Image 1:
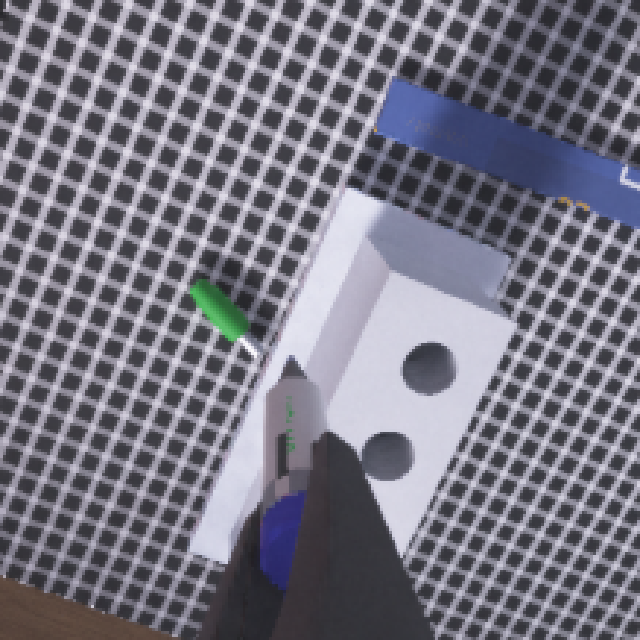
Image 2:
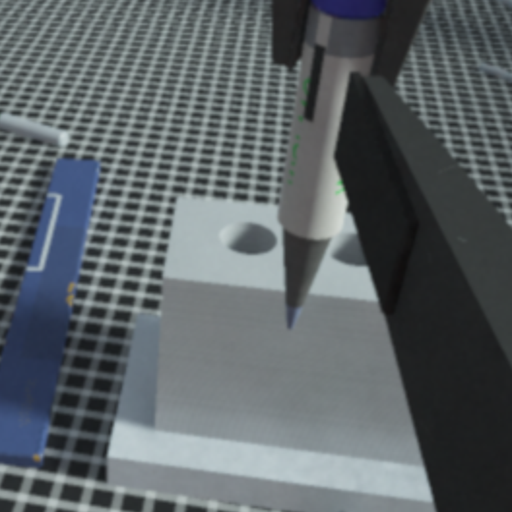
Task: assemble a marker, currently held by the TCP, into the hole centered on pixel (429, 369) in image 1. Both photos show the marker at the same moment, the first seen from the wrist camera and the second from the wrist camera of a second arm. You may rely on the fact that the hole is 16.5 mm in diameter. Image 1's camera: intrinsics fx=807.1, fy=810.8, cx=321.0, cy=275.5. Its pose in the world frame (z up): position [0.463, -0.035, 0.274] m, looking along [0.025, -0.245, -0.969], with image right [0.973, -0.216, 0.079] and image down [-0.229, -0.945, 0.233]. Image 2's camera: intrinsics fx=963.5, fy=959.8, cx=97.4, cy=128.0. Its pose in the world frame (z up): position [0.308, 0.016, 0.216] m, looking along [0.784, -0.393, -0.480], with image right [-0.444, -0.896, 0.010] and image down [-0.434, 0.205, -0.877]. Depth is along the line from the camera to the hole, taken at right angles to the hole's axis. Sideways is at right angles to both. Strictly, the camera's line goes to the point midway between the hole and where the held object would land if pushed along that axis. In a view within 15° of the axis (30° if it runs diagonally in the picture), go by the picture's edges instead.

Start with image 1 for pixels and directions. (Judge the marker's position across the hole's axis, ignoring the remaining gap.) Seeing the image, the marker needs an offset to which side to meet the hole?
The right
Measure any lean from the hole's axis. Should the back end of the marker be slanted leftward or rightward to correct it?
It should be slanted rightward.
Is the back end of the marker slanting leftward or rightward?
It slants leftward.
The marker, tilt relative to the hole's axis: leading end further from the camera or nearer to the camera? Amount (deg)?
Nearer, 1°
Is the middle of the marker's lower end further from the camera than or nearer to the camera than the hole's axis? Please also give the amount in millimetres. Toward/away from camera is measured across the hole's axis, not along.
Nearer, 18.7 mm
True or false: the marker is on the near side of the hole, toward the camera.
True
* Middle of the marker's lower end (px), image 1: [291, 357]
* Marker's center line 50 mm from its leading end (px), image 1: [296, 436]
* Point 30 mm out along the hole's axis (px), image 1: [454, 409]
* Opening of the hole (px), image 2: [248, 238]
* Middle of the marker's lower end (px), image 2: [289, 327]
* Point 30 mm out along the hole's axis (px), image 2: [258, 148]
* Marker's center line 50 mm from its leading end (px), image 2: [320, 158]
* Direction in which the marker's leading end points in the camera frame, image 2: [-0.04, 0.87, 0.49]
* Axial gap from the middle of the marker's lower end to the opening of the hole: 1.1 mm
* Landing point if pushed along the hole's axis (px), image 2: [289, 331]
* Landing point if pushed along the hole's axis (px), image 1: [291, 356]
